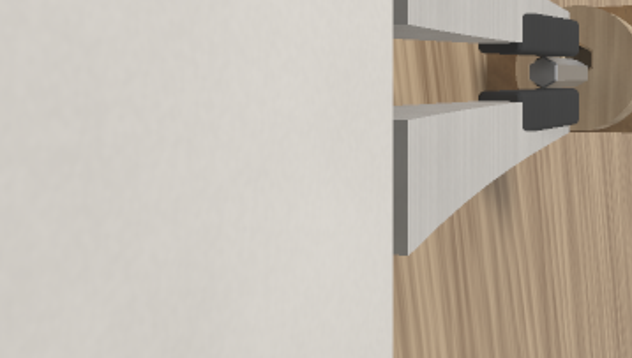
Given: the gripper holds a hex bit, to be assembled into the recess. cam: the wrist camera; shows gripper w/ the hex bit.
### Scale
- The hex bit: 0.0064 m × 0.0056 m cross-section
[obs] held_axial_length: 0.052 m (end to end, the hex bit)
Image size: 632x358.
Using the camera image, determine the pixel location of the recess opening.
(577, 59)
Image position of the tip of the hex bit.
(576, 73)
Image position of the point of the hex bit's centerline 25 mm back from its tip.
(562, 72)
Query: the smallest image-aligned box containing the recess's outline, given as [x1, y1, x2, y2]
[564, 45, 590, 73]
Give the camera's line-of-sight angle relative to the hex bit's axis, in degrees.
7
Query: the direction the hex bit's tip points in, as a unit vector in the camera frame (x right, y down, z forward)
[0.37, 0.01, 0.93]
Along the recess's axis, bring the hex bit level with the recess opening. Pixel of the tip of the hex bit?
(579, 73)
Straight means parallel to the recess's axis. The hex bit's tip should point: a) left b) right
b
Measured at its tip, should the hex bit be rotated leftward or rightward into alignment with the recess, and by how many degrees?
Rightward, 8°
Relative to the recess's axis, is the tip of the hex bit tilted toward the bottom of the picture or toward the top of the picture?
Up
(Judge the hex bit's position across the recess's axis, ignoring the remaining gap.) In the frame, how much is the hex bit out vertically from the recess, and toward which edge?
3.6 mm, toward the bottom edge
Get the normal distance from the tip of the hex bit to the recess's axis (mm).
3.6
